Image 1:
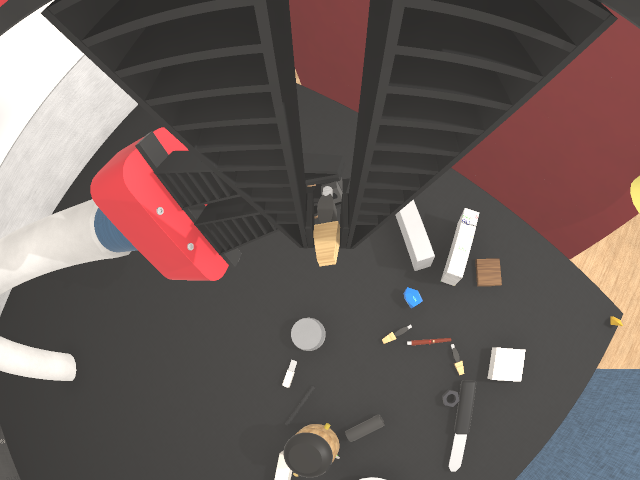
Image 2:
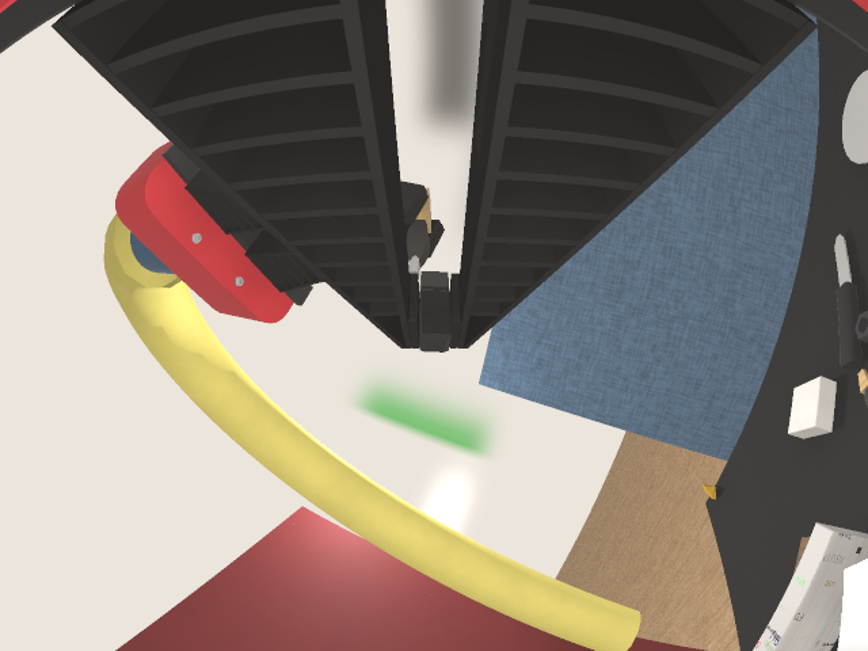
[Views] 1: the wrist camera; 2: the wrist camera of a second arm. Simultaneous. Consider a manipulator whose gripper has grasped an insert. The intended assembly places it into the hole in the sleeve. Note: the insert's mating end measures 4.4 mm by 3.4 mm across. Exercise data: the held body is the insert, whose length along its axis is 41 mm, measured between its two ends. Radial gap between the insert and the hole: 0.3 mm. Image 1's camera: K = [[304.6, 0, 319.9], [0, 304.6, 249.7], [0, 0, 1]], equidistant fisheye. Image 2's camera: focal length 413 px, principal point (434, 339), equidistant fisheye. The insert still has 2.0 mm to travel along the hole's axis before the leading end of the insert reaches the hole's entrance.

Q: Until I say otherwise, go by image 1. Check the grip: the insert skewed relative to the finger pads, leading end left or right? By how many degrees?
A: 0°
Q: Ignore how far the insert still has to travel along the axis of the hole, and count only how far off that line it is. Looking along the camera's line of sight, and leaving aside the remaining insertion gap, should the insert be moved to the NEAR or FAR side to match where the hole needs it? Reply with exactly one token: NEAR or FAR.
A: FAR
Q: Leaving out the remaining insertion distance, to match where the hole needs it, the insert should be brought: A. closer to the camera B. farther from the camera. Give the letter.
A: B
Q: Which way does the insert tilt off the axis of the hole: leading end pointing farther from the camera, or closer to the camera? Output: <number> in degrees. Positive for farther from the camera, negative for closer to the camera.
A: -5
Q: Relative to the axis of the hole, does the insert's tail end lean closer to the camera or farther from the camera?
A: farther
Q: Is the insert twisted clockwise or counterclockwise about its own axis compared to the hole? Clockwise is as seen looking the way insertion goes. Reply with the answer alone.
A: clockwise
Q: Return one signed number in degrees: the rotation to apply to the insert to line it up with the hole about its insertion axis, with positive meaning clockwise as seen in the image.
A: -9
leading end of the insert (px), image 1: (327, 189)
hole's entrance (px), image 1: (332, 196)
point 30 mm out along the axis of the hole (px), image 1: (332, 241)
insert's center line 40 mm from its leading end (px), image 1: (326, 259)
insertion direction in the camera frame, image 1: [0.03, -0.72, 0.70]
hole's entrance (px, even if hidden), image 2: (433, 280)
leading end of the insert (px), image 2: (414, 275)
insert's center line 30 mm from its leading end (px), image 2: (422, 213)
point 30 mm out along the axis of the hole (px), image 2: (432, 218)
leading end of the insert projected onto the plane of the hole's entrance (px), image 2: (414, 280)
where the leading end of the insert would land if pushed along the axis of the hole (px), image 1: (327, 187)
